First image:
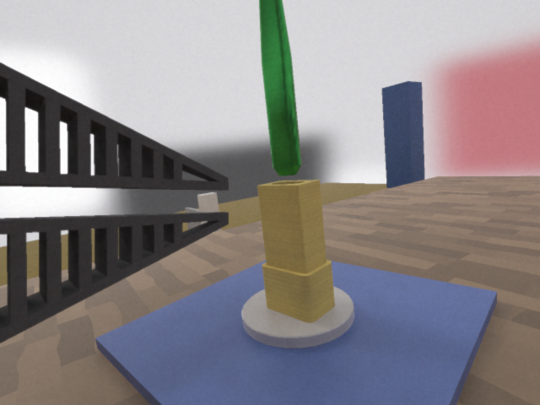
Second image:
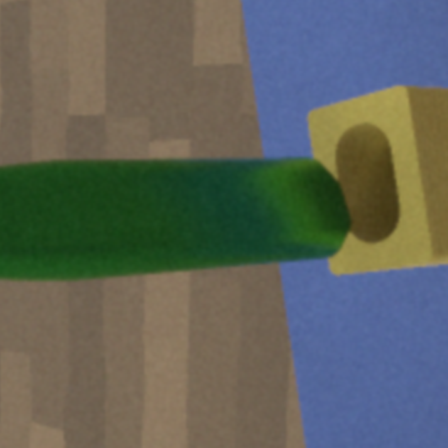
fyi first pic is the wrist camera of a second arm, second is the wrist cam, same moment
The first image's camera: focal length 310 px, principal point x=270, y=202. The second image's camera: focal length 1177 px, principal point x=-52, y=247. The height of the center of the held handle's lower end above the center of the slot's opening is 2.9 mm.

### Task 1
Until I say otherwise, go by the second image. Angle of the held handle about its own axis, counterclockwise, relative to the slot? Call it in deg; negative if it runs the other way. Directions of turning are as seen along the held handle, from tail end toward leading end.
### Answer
10
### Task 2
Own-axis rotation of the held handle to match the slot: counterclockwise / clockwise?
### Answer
Clockwise
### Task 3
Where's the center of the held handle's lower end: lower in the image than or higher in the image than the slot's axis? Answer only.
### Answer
Lower
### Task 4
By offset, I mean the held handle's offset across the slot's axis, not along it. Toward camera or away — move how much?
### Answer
3.0 mm toward the camera.
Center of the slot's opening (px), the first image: x=287, y=182
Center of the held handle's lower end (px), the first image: x=287, y=175
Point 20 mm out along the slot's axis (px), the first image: x=283, y=134
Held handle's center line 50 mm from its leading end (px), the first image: x=275, y=54
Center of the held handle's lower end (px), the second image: x=334, y=206
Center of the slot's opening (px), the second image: x=367, y=183
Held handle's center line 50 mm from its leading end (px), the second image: x=46, y=220
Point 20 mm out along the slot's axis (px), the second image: x=267, y=186
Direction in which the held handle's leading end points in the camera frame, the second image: [0.82, -0.05, 0.58]
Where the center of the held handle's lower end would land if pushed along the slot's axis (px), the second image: x=348, y=206
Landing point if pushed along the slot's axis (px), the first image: x=288, y=181
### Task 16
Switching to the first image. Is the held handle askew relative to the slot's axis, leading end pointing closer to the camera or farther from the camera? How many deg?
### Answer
0°
